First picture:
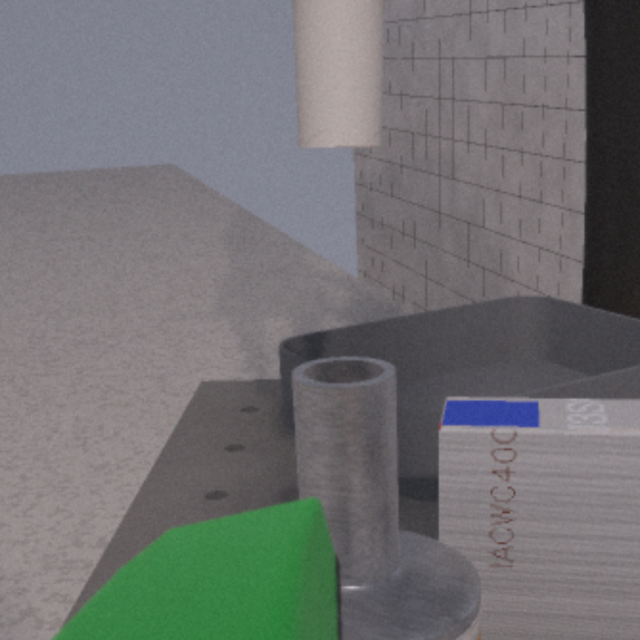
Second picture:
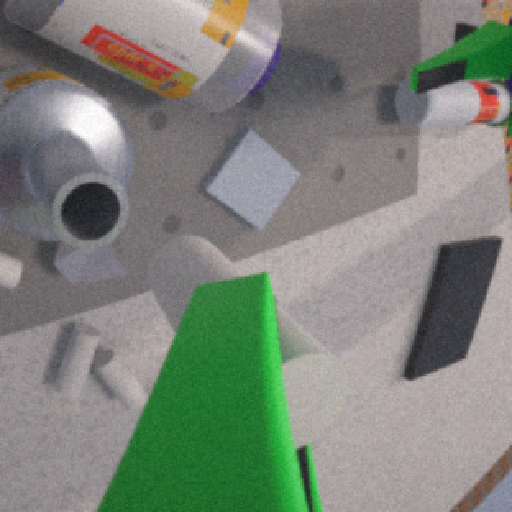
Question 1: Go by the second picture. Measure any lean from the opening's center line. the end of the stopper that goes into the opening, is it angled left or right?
right

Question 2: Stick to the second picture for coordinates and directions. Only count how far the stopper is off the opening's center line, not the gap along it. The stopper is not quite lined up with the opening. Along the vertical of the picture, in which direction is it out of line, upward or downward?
Upward

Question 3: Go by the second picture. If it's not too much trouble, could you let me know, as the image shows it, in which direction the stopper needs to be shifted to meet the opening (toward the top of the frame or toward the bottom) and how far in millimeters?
Toward the bottom of the frame, 2 mm

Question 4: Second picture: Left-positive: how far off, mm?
-6 mm
